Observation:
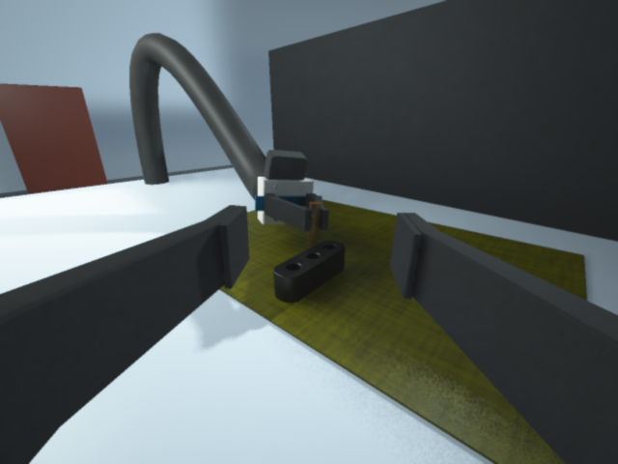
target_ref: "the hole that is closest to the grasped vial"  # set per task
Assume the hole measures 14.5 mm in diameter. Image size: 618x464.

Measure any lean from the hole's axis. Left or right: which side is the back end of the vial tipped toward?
Right
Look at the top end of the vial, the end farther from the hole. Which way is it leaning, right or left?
Right
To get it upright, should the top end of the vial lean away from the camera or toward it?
toward
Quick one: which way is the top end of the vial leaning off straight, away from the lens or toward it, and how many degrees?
Away from the lens, 6°
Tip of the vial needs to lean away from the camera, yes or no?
Yes
